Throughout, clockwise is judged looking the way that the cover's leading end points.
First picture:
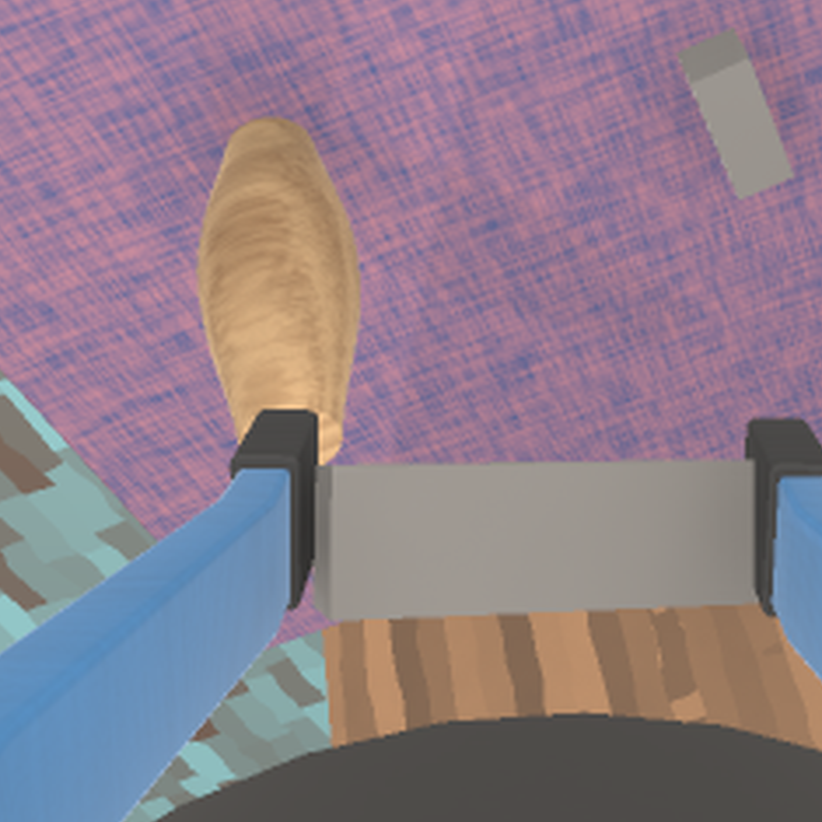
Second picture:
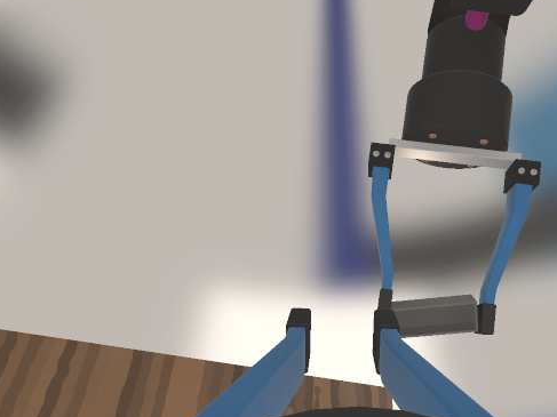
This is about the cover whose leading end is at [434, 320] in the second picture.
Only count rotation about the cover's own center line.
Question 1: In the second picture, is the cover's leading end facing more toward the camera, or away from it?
toward
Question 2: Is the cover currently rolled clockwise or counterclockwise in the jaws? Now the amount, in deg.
14 degrees clockwise
